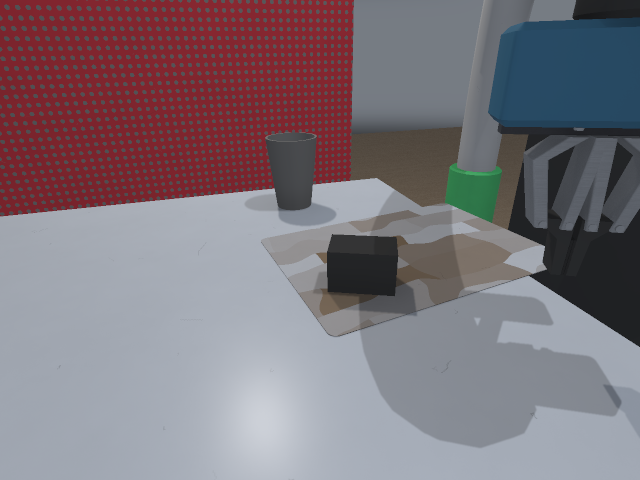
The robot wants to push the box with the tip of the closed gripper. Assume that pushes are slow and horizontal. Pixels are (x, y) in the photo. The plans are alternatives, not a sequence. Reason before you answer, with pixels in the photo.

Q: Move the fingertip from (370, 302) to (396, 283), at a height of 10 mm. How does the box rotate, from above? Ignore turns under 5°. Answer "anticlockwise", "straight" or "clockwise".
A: Center of mass: (362, 264)
Looking along the push, its line passes 34 mm right of the center of mass.
Pushing on the right turns it counterclockwise.
Answer: anticlockwise

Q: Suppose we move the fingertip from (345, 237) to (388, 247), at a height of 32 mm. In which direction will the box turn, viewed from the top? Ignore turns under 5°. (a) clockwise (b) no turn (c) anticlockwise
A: Center of mass: (362, 264)
Looking along the push, its line passes 25 mm left of the center of mass.
Pushing on the left turns it clockwise.
Answer: a

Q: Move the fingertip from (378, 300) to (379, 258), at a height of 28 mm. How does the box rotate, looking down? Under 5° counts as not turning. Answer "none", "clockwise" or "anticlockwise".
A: Center of mass: (362, 264)
Looking along the push, its line passes 16 mm right of the center of mass.
Pushing on the right turns it counterclockwise.
Answer: anticlockwise

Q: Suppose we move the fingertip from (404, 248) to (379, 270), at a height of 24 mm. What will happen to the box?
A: Center of mass: (362, 264)
Looking along the push, its line passes 21 mm left of the center of mass.
Pushing on the left turns it clockwise.
Answer: It slides, and turns clockwise by about 55° (seen from above).

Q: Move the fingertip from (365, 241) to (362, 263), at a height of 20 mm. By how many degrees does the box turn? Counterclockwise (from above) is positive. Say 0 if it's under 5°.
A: Center of mass: (362, 264)
The line of the push goes through the center of mass.
That leaves almost no lever to turn it.
Answer: 0
